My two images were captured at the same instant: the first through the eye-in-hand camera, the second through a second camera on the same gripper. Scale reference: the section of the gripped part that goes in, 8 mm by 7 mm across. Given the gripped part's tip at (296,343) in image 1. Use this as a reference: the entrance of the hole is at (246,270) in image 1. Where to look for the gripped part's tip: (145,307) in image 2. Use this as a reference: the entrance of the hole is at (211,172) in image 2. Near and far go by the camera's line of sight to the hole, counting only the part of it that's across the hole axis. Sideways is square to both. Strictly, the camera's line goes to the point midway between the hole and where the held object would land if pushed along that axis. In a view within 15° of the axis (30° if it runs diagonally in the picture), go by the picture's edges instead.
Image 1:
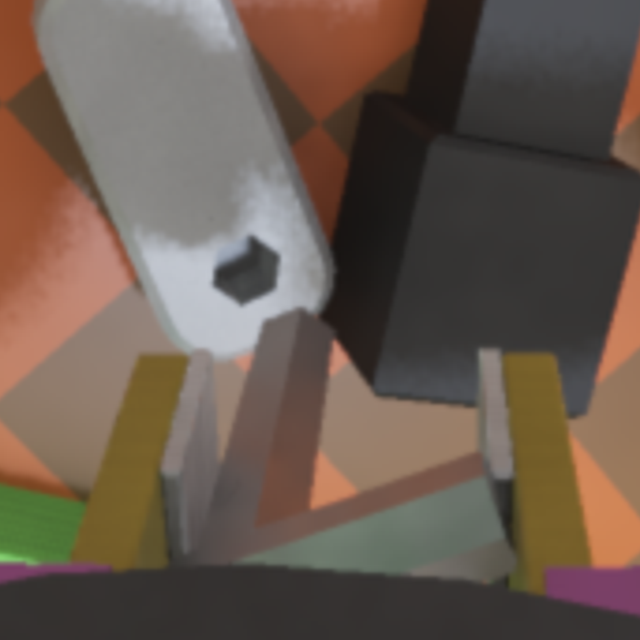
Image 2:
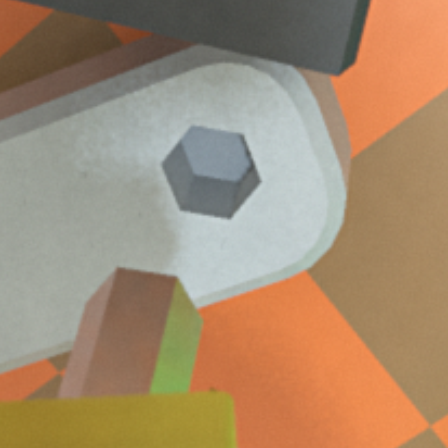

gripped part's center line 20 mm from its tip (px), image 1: (280,421)
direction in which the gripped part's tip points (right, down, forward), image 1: [0.00, -0.29, 0.96]
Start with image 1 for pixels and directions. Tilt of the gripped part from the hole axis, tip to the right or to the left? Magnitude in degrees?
right, 17°
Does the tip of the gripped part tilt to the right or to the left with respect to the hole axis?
right
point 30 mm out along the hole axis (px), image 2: (158,318)
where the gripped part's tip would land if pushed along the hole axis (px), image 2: (196,177)
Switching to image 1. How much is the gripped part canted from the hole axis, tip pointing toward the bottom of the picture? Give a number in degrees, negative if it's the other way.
+2
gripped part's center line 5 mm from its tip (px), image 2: (133,356)
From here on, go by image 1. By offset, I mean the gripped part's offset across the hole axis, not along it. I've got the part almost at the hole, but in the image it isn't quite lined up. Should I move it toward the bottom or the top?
bottom
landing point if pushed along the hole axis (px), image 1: (242,260)
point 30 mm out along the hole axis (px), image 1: (307,366)
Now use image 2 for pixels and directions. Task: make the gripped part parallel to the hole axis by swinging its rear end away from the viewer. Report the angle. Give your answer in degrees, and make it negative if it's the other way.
-16
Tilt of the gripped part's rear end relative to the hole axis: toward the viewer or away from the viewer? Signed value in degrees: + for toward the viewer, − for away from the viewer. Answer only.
-16
